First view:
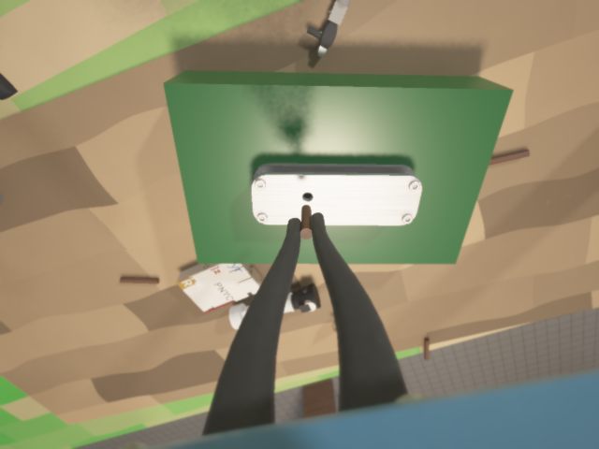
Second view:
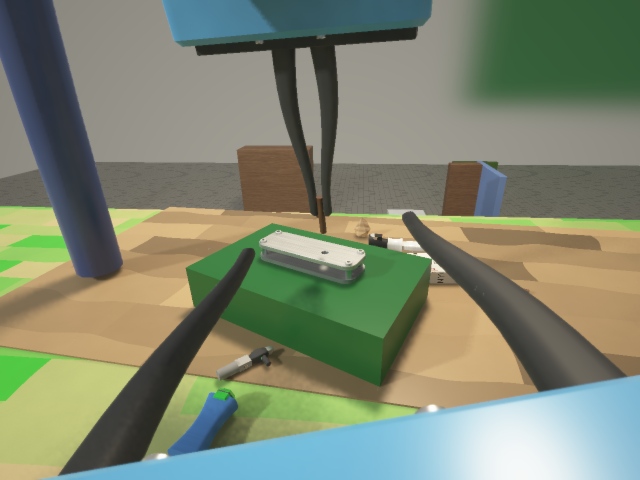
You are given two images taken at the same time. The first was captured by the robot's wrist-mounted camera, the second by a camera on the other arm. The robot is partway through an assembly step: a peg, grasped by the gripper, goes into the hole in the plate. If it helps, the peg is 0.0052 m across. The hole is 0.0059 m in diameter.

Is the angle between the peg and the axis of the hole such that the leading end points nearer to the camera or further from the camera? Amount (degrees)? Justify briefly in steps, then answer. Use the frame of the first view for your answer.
If it were straight, the peg would be seen about 31° from end-on
It's seen about 19° from end-on
Its rear end leans 31 - 19 = 12° nearer to the camera, so its leading end points further from the camera
Final answer: 12° further
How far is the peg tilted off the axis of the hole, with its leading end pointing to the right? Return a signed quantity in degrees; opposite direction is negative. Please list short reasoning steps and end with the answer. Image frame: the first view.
Leading end at (306, 209)
30 mm back along its center line: (306, 232)
If it were straight, that would be at (307, 244)
The difference has a component of 1.0 px to the left
At about 2.35 px/mm, that's 1.0 / 2.35 = 0.4 mm
Its rear end leans asin(0.4 / 30) = 1° that way, so its leading end points to the right
Final answer: 1
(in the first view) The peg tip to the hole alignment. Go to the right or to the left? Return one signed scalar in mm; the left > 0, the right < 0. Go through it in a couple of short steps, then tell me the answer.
Leading end at (306, 209), hole at (307, 197)
Gap along the axis ≈ 20.0 mm
Pushed straight in, it lands at (305, 190)
Its miss has a component of 1.9 px to the left
Scale that way ≈ 1.79 px/mm
Offset = 1.9 / 1.79 = 1.1 mm
Final answer: -1.1
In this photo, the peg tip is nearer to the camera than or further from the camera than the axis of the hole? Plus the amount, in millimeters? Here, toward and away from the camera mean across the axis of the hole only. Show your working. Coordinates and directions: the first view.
The first view: leading end at (306, 209), hole at (307, 197)
The second view: leading end at (323, 232), hole at (325, 252)
Let g be the gap along the axis, d the offset away from the first view's camera, and s the offset to the right in the first view
s ≈ -1.0 mm
In the first view it looks 6.1 mm out along the axis: 0.48 g + 0.88 d + 0.01 s = 6.1
In the second view it looks 16.0 mm out along the axis: 0.89 g + 0.4 d + 0.21 s = 16.0
Solving: g = 20.0 mm, d = -4.0 mm
Final answer: 4.0 mm nearer
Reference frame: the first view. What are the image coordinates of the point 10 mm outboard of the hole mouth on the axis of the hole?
(308, 206)
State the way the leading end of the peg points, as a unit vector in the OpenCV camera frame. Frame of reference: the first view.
[0.00, -0.36, 0.93]
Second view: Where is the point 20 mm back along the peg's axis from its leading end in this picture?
(321, 210)
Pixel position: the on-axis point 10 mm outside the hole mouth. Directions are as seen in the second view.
(324, 241)
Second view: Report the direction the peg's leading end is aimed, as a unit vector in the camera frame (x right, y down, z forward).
[0.09, 0.82, 0.56]
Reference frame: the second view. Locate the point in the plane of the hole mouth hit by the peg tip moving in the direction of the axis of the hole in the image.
(323, 254)
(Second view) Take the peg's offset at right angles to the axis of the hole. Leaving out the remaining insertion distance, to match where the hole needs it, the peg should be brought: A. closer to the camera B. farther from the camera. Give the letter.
B
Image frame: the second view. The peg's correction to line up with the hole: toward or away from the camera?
Away
